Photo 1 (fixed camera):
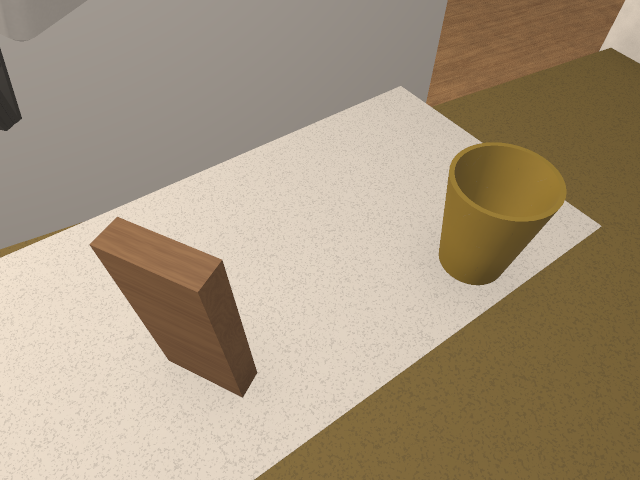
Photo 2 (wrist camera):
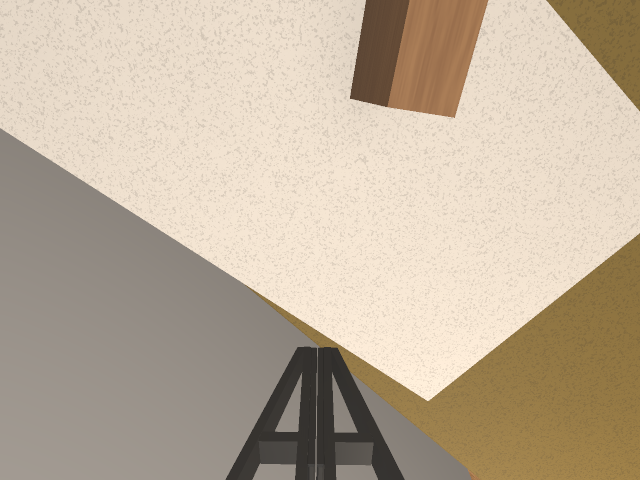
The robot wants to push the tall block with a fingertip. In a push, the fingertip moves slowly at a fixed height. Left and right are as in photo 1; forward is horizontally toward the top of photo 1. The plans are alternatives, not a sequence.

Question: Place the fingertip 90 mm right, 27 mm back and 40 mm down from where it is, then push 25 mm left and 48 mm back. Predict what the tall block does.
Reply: It starts to tip over.

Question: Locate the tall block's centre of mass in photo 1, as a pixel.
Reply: [189, 321]

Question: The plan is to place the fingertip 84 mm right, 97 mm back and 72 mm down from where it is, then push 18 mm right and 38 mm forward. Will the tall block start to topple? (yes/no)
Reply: yes

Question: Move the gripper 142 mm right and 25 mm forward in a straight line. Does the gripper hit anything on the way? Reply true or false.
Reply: false

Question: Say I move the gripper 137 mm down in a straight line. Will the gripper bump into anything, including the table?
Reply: Yes.

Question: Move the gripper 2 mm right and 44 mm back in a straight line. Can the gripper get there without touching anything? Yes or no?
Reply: Yes
